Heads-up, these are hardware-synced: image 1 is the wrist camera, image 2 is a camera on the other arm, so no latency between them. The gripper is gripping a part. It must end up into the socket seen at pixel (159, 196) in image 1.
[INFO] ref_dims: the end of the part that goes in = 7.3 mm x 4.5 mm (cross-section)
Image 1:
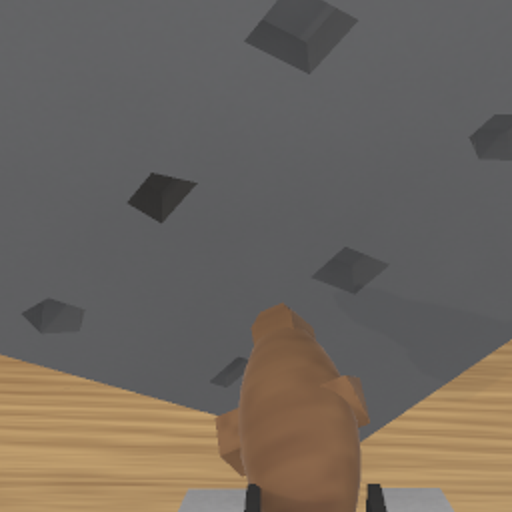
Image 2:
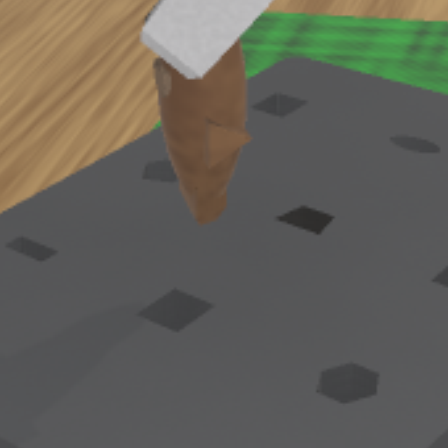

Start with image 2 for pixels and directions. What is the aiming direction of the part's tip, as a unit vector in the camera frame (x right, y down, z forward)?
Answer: [-0.06, 0.77, 0.63]
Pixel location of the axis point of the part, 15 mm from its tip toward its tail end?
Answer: [202, 118]
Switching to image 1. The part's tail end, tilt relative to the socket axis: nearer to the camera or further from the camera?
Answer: nearer
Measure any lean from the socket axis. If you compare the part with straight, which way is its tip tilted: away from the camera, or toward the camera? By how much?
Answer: Away from the camera, 6 degrees
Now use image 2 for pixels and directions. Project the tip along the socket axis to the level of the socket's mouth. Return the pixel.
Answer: [209, 268]
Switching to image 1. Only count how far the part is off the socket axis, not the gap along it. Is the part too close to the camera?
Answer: No.
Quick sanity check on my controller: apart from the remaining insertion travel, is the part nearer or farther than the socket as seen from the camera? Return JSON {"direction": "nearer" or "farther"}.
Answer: {"direction": "farther"}
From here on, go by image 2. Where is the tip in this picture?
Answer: [203, 215]
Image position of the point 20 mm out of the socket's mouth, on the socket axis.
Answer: [299, 93]
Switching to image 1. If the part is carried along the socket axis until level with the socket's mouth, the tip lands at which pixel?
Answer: [271, 259]
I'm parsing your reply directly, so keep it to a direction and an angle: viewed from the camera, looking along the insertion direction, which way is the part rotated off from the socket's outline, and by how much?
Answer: clockwise 30°
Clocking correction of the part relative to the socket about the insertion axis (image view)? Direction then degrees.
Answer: CCW 30 deg
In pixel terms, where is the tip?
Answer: [275, 313]
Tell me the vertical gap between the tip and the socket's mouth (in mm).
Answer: 8.4 mm
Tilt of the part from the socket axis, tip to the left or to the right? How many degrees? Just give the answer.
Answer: left, 4 degrees
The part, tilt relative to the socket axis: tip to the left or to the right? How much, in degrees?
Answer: left, 4 degrees
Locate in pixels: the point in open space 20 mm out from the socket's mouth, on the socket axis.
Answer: [159, 338]
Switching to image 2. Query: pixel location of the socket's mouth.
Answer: [307, 218]
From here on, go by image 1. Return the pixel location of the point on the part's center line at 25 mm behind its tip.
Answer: [307, 485]
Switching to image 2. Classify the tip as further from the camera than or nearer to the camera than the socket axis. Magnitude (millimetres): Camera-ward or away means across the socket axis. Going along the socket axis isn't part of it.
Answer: nearer, 11.3 mm
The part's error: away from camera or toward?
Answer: Toward the camera.
